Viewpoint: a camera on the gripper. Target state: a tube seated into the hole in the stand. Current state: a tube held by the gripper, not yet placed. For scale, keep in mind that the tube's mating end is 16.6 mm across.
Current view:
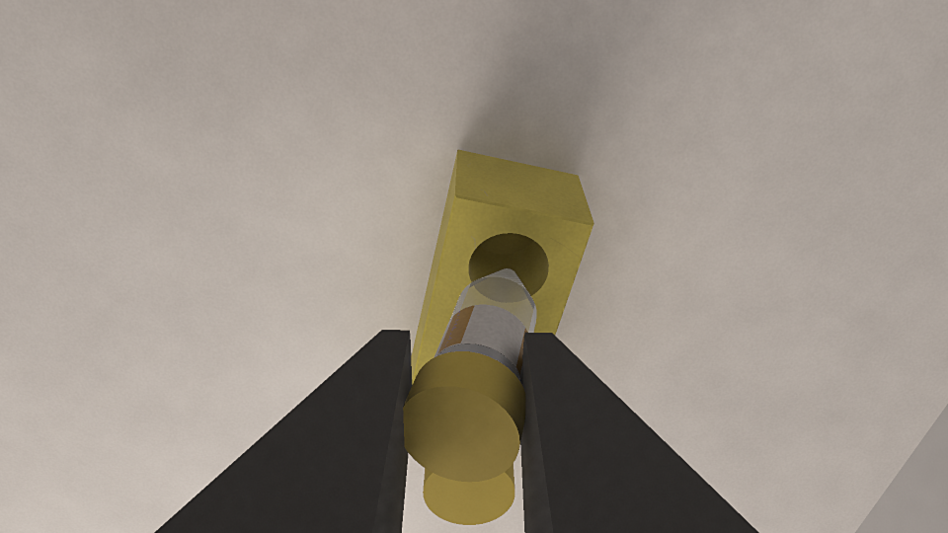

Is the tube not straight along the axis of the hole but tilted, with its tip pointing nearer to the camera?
no
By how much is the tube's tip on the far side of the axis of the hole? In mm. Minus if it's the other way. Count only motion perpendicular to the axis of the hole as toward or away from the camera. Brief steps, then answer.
Tip at (507, 276), hole at (508, 268)
Gap along the axis ≈ 0.5 mm
Pushed straight in, it lands at (507, 275)
Its miss has a component of 6.5 px further from the camera
Scale that way ≈ 3.86 px/mm
Offset = 6.5 / 3.86 = 1.7 mm
Final answer: 1.7
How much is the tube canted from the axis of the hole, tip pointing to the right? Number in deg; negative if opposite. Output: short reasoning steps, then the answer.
Tip at (507, 276)
50 mm back along its center line: (461, 425)
If it were straight, that would be at (520, 433)
The difference has a component of 58.2 px to the left
At about 6.16 px/mm, that's 58.2 / 6.16 = 9.4 mm
Its back end leans asin(9.4 / 50) = 11° that way, so its tip points to the right
Final answer: 11
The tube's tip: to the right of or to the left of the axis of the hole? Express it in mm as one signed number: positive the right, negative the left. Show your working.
Tip at (507, 276), hole at (508, 268)
Gap along the axis ≈ 0.5 mm
Pushed straight in, it lands at (507, 275)
Its miss has a component of 1.6 px to the left
Scale that way ≈ 4.48 px/mm
Offset = 1.6 / 4.48 = 0.4 mm
Final answer: -0.4
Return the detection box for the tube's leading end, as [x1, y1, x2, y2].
[498, 268, 516, 284]
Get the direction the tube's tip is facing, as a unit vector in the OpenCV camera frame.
[0.19, -0.48, 0.85]
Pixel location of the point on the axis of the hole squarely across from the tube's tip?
(508, 270)
